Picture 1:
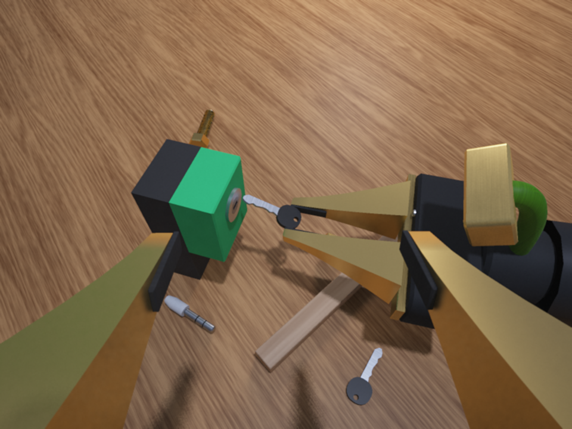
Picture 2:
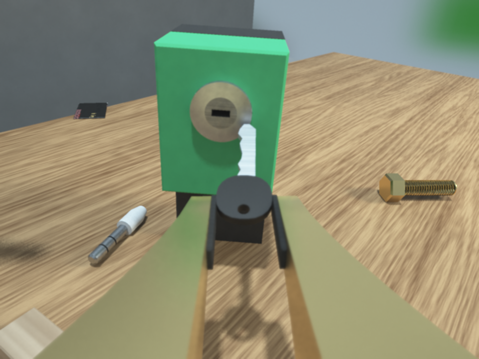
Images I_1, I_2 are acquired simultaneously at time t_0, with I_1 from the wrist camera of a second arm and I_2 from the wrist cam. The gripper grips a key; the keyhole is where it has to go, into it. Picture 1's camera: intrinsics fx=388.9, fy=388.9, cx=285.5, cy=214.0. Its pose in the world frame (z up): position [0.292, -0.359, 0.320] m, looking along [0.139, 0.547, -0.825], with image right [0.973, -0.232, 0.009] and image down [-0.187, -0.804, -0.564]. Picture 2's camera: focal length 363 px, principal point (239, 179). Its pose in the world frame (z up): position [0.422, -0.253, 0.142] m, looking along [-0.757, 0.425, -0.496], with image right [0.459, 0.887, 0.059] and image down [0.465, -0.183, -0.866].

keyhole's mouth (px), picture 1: (235, 205)
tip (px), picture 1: (243, 197)
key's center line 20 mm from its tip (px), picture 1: (267, 208)
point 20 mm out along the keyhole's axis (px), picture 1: (261, 212)
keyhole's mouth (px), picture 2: (220, 113)
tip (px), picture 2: (246, 126)
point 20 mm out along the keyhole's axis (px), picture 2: (215, 132)
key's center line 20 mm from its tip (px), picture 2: (245, 162)
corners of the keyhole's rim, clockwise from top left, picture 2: (211, 109), (230, 110), (229, 117), (211, 116)
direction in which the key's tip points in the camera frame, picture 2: [0.04, -0.75, 0.66]
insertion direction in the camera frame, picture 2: [0.05, -0.49, 0.87]
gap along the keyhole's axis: 1.6 mm
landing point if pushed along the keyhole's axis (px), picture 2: (247, 125)
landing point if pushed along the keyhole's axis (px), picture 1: (241, 197)

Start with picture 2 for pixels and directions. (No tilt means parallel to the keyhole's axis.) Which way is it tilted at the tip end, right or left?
left

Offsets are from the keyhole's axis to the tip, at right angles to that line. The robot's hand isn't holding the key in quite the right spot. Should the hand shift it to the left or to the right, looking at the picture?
It should shift it to the left.

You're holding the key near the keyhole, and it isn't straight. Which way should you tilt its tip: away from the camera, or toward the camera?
away

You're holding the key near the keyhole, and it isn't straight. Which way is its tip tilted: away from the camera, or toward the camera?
toward

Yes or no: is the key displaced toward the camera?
No
